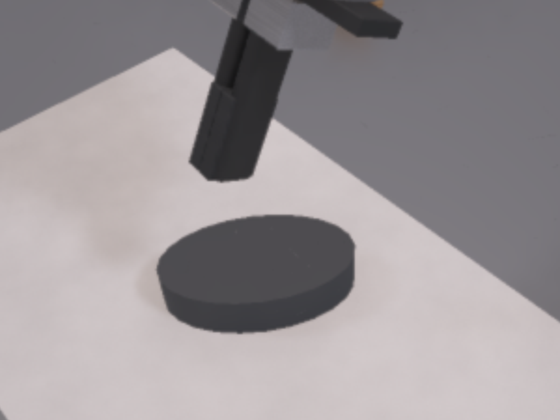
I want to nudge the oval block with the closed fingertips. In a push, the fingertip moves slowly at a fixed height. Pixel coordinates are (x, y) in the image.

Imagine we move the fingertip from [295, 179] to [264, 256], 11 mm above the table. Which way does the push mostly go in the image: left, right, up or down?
down

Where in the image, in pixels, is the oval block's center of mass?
[258, 272]

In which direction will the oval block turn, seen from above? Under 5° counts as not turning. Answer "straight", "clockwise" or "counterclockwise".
straight
